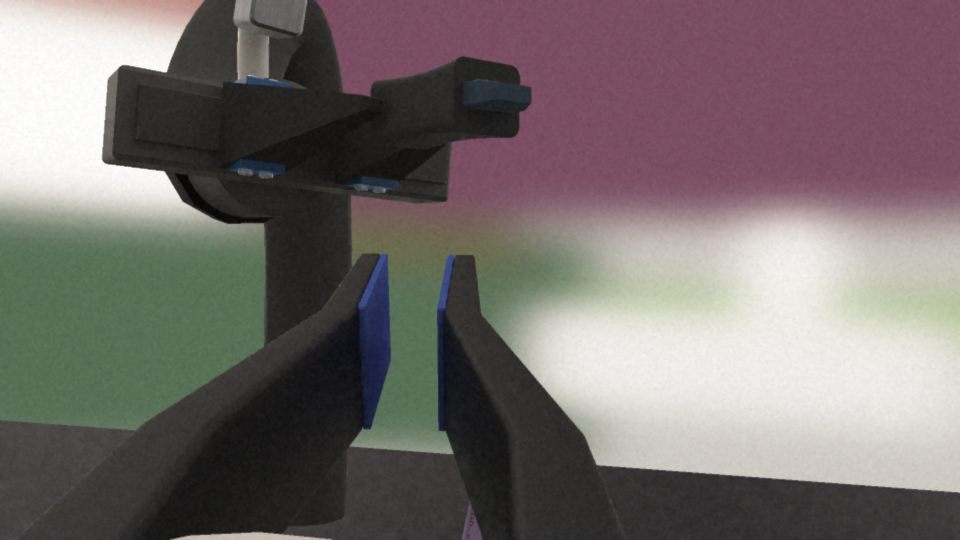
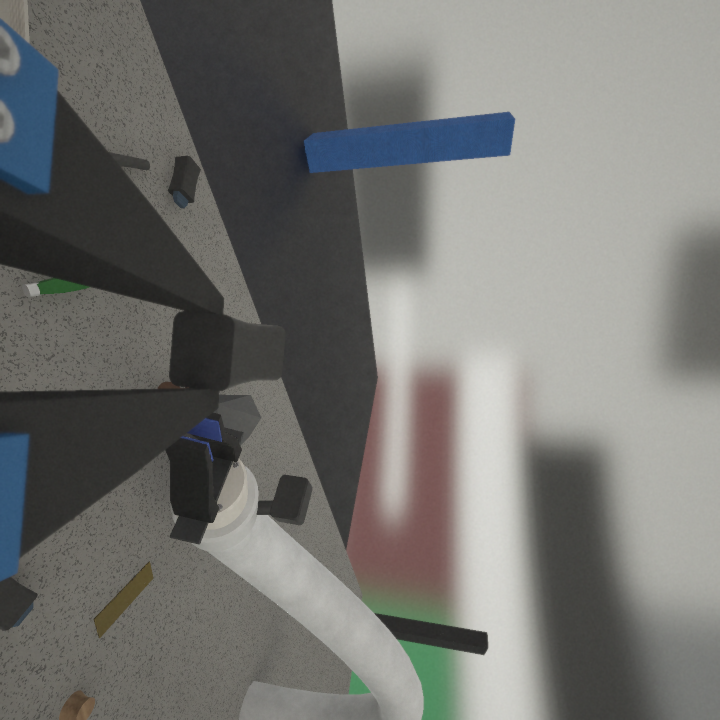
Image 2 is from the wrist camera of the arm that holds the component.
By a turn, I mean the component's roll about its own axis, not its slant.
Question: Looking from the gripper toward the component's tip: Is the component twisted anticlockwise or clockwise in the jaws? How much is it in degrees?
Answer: 4.5 degrees clockwise
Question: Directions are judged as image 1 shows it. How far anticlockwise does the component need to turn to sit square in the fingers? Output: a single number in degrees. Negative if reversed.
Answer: -4.5
